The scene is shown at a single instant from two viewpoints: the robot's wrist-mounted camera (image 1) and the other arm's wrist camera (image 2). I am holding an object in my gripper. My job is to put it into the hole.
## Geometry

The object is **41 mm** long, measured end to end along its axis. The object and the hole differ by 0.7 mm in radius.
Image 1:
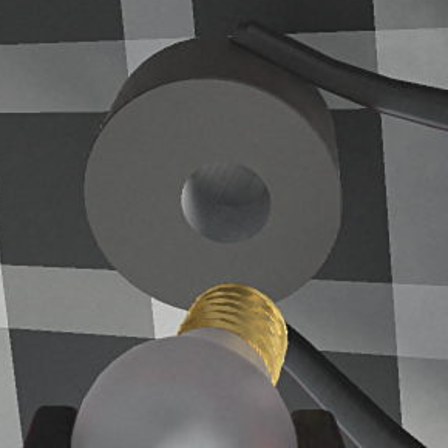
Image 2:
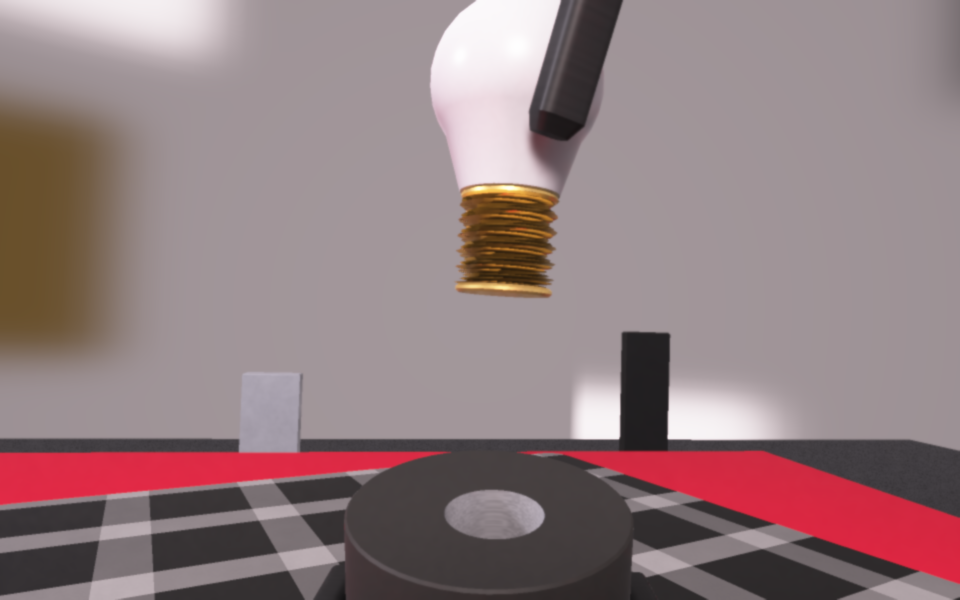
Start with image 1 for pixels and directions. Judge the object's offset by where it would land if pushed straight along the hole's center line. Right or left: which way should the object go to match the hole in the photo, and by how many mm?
Left, 4.1 mm

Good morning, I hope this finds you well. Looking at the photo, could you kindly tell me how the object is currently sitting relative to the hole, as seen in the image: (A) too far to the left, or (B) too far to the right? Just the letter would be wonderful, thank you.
B

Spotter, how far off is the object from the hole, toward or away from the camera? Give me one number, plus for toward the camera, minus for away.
-0.6 mm

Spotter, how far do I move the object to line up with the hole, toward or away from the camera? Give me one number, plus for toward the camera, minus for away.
+0.6 mm

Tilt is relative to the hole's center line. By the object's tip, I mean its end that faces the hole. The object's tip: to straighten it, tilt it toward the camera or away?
Toward, by 6°.

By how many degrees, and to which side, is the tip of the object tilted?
9° to the right

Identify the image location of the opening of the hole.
(225, 202)

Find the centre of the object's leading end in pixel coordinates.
(238, 328)

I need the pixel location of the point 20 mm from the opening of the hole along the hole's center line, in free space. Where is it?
(216, 263)

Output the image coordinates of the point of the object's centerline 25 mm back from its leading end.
(193, 433)

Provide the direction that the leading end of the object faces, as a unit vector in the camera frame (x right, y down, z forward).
[0.30, -0.12, 0.95]

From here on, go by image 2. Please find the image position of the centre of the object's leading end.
(503, 294)

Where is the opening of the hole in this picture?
(494, 512)

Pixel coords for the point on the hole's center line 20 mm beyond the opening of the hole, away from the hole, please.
(496, 387)

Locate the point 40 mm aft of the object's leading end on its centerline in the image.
(521, 11)

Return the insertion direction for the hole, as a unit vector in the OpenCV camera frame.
[-0.01, 0.99, 0.15]

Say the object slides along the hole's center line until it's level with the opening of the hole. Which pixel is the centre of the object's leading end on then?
(499, 526)

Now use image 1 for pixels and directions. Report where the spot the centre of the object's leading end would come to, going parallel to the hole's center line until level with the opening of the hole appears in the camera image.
(249, 210)

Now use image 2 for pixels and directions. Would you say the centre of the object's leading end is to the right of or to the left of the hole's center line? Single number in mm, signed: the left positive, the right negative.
-0.8

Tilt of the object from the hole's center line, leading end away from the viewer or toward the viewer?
toward

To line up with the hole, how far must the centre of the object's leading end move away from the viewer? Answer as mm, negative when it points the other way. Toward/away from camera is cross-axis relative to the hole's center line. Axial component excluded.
4.1

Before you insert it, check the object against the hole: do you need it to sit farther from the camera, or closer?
Farther
